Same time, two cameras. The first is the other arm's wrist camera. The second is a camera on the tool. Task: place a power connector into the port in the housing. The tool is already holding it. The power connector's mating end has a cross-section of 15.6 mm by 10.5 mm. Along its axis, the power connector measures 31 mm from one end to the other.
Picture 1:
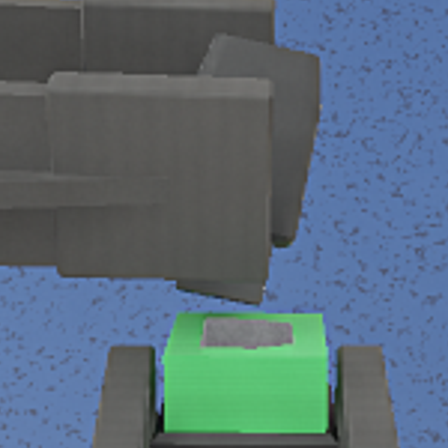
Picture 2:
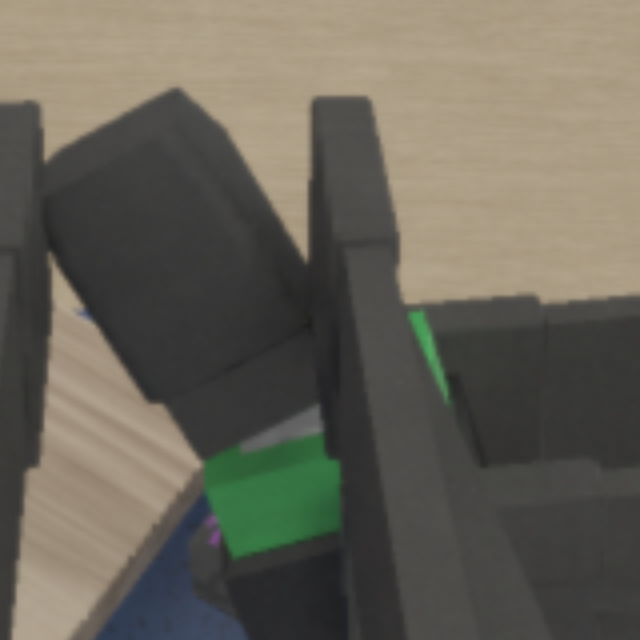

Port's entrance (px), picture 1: (248, 333)
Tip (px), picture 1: (218, 298)
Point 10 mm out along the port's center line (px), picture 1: (248, 252)
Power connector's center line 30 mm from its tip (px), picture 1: (265, 60)
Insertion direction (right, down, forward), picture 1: [-0.02, 0.97, 0.24]
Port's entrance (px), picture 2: (317, 396)
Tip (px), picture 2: (274, 402)
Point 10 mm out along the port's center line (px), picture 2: (288, 317)
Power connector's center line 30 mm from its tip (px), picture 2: (112, 147)
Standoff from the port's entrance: 4 mm
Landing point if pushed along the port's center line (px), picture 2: (284, 430)
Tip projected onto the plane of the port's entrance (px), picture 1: (218, 326)
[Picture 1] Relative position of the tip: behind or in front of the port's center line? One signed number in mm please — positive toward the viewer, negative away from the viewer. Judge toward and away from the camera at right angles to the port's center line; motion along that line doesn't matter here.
-4
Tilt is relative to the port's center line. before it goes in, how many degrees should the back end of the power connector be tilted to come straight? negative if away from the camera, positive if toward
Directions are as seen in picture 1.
+12.4°
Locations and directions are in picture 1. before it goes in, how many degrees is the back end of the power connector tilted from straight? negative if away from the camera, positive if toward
-12.4°
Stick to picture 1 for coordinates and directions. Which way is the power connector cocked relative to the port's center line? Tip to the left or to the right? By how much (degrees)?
Left, 10.9°
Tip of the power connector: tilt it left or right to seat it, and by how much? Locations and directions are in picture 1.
Right by 10.9°
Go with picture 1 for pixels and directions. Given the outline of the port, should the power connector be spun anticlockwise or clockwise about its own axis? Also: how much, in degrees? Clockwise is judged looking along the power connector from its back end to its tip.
Clockwise, 0.8°
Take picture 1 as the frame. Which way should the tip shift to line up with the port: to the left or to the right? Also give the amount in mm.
Right, 4 mm
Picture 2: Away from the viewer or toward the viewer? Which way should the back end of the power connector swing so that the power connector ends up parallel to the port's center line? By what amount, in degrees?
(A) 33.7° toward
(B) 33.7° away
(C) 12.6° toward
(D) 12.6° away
C
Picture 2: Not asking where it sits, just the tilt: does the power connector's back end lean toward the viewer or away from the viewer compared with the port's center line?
Away
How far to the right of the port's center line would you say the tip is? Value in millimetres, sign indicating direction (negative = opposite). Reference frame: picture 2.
-4
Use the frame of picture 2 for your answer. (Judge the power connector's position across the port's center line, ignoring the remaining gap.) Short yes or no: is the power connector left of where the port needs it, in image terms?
Yes
